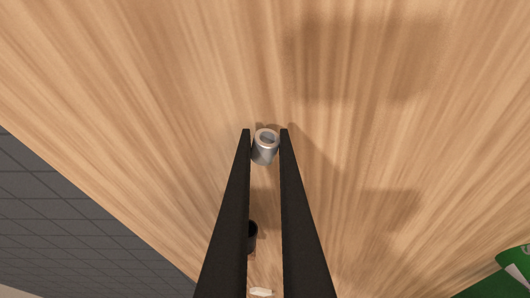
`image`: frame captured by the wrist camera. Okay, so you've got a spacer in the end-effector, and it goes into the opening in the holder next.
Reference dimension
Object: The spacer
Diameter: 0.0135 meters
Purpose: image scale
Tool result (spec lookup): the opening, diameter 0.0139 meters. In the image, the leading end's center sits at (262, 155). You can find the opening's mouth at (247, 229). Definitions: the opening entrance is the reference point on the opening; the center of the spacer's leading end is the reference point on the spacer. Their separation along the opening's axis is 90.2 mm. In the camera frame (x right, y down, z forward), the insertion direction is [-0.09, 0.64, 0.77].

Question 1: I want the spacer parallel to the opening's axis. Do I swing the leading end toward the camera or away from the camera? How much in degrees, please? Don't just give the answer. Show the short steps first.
Leading end at (262, 155)
10 mm back along its center line: (266, 142)
If it were straight, that would be at (264, 143)
The difference has a component of 0.6 px away from the camera
At about 1.51 px/mm, that's 0.6 / 1.51 = 0.4 mm
Its rear end leans asin(0.4 / 10) = 2° that way, so its leading end points toward the camera
Answer: away, 2°
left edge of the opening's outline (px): (238, 228)
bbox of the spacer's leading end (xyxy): [249, 146, 274, 165]
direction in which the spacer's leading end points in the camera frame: [-0.19, 0.65, 0.74]
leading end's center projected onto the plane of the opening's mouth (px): (252, 226)
